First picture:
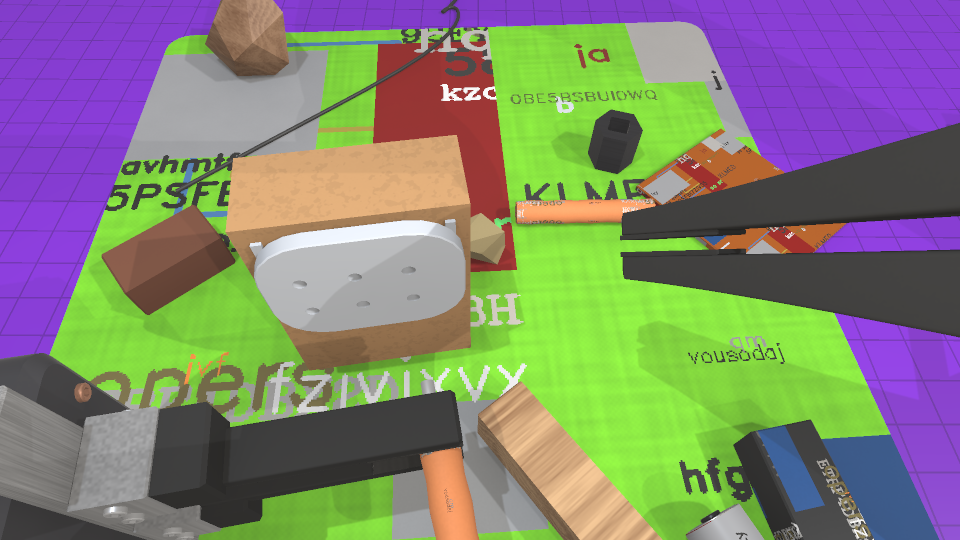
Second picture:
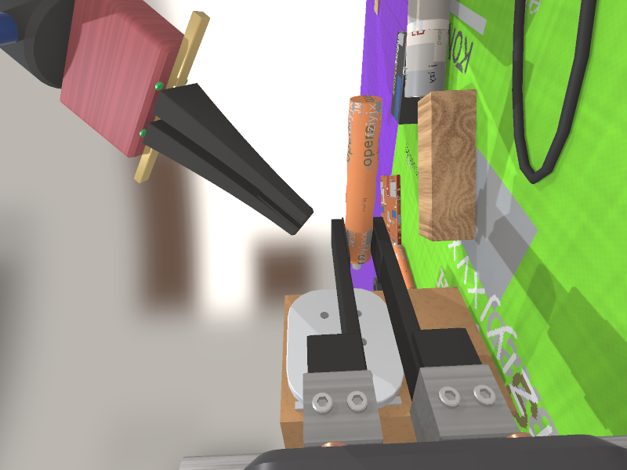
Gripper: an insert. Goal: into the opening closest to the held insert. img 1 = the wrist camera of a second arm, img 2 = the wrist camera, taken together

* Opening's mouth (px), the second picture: [357, 313]
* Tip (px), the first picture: [427, 382]
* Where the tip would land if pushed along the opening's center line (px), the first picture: [416, 295]
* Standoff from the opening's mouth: 30.1 mm
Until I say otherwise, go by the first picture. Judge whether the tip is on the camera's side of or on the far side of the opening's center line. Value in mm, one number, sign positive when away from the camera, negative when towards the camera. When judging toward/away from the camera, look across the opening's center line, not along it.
-1.4
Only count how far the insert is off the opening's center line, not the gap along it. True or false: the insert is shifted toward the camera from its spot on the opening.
True
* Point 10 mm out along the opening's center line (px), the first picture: [416, 324]
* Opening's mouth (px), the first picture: [413, 297]
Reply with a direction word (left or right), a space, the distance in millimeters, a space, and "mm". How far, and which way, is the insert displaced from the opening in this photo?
right 1.2 mm
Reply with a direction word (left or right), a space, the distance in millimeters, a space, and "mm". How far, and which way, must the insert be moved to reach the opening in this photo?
left 1.2 mm
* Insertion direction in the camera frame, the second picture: [0.04, 0.79, 0.61]
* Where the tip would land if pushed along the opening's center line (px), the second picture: [354, 311]
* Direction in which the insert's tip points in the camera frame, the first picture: [-0.23, -0.83, 0.51]
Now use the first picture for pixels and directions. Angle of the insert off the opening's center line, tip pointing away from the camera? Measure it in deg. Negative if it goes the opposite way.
-0.9
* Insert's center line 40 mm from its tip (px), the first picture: [454, 525]
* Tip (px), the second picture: [356, 266]
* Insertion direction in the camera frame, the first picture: [-0.16, -0.83, 0.54]
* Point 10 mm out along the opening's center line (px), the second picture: [358, 299]
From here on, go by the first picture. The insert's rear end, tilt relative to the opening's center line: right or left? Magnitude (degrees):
Right, 4.0 deg
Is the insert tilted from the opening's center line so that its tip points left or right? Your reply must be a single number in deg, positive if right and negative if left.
-4.0
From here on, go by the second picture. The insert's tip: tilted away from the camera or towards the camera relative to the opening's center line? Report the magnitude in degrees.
Towards, 4.1 deg
